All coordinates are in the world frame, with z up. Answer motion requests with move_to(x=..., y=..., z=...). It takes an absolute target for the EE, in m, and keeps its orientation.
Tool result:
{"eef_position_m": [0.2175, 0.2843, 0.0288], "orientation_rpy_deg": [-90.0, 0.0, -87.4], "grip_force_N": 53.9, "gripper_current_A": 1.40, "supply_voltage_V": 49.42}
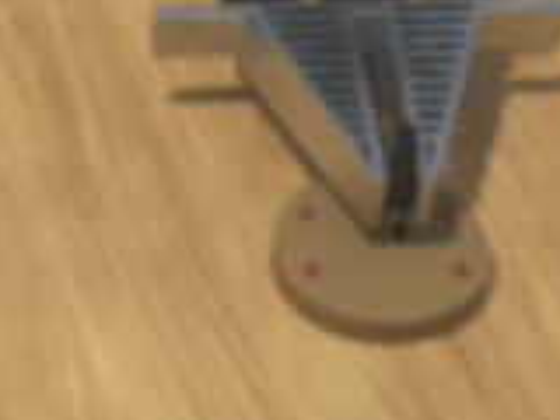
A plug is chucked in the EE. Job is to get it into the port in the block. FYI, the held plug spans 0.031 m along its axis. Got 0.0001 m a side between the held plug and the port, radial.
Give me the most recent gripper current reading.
1.40 A
